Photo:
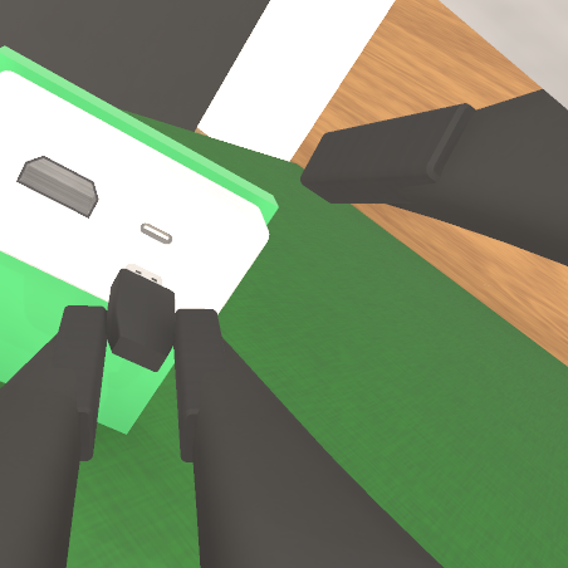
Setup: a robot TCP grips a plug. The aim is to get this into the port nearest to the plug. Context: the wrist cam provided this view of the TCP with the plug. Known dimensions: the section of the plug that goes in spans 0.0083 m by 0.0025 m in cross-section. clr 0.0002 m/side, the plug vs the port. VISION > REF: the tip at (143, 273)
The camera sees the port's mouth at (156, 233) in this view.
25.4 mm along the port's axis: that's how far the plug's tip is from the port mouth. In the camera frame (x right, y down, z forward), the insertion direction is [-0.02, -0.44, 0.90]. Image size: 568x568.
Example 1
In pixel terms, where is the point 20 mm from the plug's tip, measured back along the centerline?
(141, 322)
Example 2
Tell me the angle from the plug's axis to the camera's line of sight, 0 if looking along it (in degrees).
26
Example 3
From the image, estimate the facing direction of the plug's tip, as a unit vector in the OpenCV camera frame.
[-0.02, -0.44, 0.90]
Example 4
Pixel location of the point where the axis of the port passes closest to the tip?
(155, 279)
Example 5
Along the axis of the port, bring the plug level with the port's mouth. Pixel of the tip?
(146, 228)
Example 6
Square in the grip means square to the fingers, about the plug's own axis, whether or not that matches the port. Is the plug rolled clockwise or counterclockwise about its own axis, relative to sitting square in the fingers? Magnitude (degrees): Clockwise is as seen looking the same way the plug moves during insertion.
26° clockwise
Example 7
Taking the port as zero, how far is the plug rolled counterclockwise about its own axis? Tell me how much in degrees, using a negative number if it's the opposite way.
1
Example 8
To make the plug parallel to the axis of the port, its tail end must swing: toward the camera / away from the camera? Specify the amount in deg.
0°
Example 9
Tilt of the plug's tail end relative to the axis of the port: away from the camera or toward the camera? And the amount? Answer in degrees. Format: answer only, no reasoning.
0°
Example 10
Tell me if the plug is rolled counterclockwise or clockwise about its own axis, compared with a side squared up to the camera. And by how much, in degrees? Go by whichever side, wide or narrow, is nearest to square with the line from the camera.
24° clockwise
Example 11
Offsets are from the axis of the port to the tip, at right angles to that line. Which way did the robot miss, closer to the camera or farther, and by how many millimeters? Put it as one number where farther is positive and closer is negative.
-1 mm
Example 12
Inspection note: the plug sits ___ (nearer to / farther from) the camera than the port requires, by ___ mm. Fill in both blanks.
Nearer to, 1 mm
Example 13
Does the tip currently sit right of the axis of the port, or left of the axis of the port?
Left
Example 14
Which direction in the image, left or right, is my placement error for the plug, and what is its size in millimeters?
Left, 2 mm
